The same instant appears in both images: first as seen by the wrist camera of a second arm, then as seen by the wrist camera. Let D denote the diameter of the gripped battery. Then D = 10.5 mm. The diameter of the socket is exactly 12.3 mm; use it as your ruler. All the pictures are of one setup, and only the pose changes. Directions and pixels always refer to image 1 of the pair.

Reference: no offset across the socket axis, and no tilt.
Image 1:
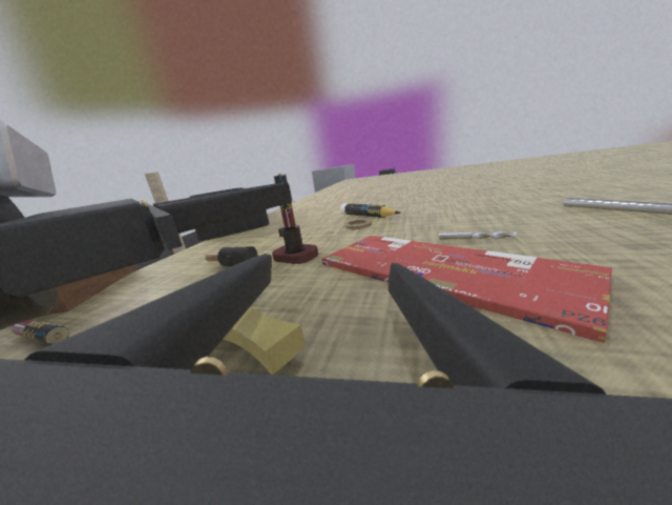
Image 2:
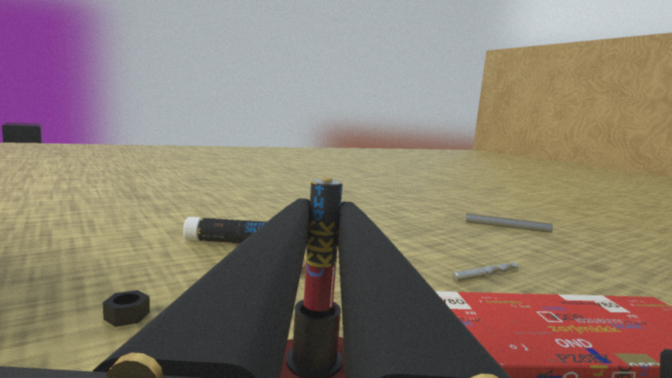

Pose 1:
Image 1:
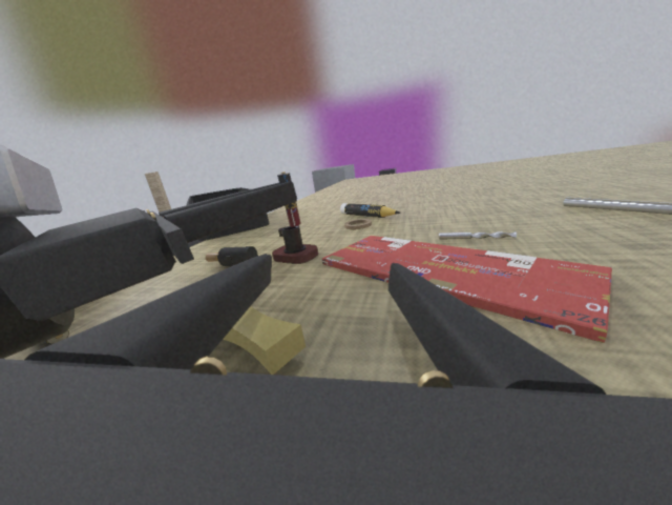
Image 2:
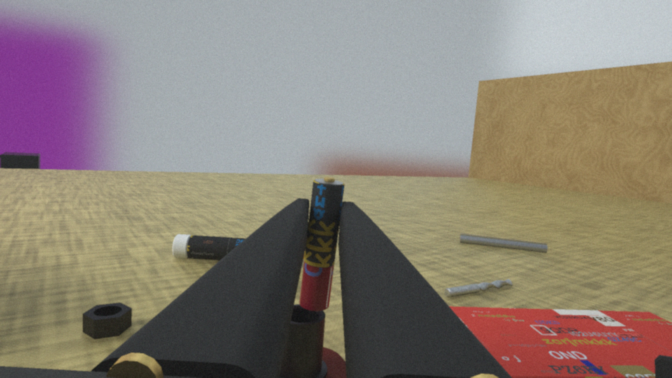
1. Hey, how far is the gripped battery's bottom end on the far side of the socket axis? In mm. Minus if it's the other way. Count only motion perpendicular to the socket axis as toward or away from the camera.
-2.0

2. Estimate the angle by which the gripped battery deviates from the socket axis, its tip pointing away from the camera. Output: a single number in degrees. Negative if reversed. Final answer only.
+4

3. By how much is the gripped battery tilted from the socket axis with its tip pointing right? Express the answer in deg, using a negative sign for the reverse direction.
+2

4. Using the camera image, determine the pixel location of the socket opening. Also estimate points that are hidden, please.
(290, 227)

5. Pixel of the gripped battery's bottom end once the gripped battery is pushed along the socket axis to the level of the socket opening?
(295, 227)
